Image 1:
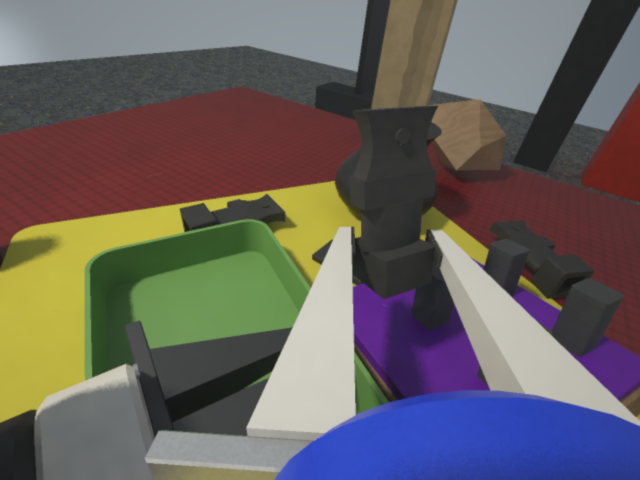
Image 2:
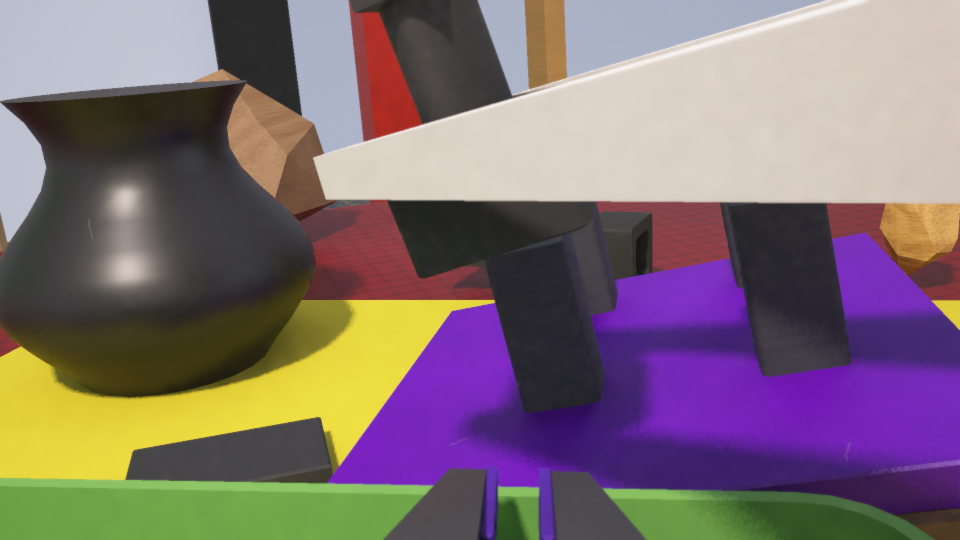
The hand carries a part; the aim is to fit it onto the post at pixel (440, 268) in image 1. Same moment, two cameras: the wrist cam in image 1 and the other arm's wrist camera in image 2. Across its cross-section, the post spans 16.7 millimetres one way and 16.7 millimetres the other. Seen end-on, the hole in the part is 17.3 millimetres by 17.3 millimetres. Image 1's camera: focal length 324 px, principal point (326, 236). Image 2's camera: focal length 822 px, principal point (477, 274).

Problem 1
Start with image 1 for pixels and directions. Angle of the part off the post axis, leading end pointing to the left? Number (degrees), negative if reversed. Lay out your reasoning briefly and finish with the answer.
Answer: Leading end at (390, 277)
50 mm back along its center line: (393, 170)
If it were straight, that would be at (403, 172)
The difference has a component of 10.9 px to the left
At about 2.54 px/mm, that's 10.9 / 2.54 = 4.3 mm
Its rear end leans asin(4.3 / 50) = 5° that way, so its leading end points to the right
Final answer: -5

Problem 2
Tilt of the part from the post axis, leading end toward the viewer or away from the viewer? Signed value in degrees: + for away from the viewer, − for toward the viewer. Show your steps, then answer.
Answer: If it were straight, the part would be seen about 56° from end-on
It's seen about 60° from end-on
Its rear end leans 60 - 56 = 4° away from the viewer, so its leading end points toward the viewer
Final answer: -4

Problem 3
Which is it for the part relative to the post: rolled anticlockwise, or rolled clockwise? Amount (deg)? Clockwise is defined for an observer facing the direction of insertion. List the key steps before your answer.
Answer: Across its leading end, its midline runs from (365, 285) to (413, 270)
Matched to the post, that would run from (365, 285) to (413, 270)
So it's rolled about 0°
Final answer: 0 degrees

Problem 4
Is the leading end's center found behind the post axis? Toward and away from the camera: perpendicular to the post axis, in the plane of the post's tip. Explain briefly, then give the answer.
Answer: Image 1: leading end at (390, 277), post at (440, 268)
Image 2: leading end at (515, 231), post at (526, 240)
Let g be the gap along the axis, d the offset away from image 1's camera, and s the offset to the right in image 1
s ≈ -22.9 mm
In image 1 it looks -9.1 mm out along the axis: 0.86 g + 0.51 d + 0.04 s = -9.1
In image 2 it looks -1.4 mm across the axis (right is positive): -0.53 d + 0.85 s = -1.4
Solving: g = 10.7 mm, d = -34.1 mm
Final answer: no

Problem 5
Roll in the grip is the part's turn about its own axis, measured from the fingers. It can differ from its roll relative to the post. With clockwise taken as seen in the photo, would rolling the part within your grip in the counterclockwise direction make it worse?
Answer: Yes

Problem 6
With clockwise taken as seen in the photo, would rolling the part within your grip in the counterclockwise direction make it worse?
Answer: Yes

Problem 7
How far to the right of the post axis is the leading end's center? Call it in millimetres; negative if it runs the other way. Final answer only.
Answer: -22.9

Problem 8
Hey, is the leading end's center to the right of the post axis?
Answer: no

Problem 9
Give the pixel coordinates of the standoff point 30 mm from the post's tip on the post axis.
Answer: (450, 218)

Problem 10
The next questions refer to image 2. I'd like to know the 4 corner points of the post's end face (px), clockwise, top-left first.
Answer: (496, 238), (570, 222), (561, 242), (480, 258)

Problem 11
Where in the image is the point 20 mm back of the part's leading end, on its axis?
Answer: (469, 110)

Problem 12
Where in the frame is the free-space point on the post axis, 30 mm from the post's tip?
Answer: (490, 97)

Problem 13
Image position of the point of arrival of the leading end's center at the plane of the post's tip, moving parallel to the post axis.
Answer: (531, 293)

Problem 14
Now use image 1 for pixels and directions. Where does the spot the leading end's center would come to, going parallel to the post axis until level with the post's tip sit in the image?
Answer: (388, 295)

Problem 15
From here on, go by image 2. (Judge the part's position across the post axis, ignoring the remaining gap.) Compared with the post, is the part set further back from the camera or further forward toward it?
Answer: Further forward

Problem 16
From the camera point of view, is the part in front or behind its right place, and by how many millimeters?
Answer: In front, 40.7 mm
